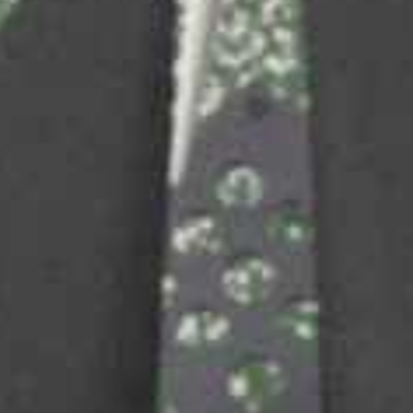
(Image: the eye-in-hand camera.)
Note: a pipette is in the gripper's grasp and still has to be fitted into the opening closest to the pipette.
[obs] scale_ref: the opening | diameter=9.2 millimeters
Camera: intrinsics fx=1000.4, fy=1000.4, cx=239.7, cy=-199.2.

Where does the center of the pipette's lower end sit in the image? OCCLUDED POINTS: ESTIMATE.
(176, 180)
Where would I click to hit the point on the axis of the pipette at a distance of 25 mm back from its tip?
(199, 42)
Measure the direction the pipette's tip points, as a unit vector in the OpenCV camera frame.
[-0.15, 0.88, 0.45]
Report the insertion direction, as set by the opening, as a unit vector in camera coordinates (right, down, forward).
[0.04, 0.74, 0.67]
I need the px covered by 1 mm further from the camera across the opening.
6.0
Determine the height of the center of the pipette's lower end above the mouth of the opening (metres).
0.0525 m
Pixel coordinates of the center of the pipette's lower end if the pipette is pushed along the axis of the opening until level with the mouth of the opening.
(202, 327)
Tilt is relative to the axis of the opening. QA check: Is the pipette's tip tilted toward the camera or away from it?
The tip is tilted 12.5° toward the camera.
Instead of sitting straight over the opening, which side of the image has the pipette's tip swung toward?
Left
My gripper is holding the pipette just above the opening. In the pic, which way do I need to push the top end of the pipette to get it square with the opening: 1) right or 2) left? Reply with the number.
2
